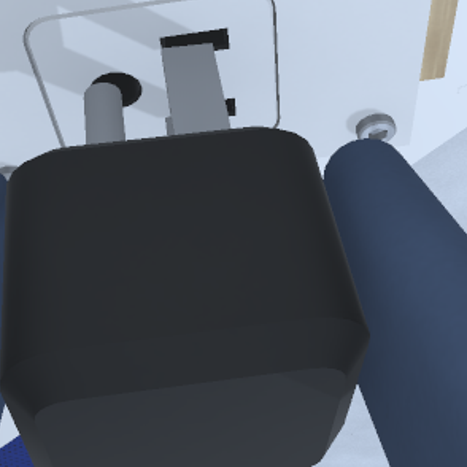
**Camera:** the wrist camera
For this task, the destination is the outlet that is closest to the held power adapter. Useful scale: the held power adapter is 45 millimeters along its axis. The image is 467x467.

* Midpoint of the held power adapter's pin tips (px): [148, 88]
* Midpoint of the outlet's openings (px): [160, 84]
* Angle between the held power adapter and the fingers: 30°
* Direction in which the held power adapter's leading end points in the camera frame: [-0.12, -0.72, 0.68]
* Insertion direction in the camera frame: [-0.09, -0.73, 0.68]
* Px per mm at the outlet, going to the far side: 5.4
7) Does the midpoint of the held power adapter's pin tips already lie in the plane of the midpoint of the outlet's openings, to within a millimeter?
Yes
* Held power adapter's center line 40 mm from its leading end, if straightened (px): [172, 394]
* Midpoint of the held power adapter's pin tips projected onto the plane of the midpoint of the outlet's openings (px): [147, 85]
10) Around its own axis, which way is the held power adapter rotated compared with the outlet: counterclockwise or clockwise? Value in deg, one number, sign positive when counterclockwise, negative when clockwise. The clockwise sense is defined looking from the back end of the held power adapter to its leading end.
-5
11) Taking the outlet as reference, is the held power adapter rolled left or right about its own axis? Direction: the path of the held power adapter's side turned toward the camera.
Right
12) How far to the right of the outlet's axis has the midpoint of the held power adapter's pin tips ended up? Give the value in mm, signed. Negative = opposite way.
-1.7
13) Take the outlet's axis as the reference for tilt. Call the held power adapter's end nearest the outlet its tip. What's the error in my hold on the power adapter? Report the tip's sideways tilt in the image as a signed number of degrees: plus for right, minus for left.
-2°
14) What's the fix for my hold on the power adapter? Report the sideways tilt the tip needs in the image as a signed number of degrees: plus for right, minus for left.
2°
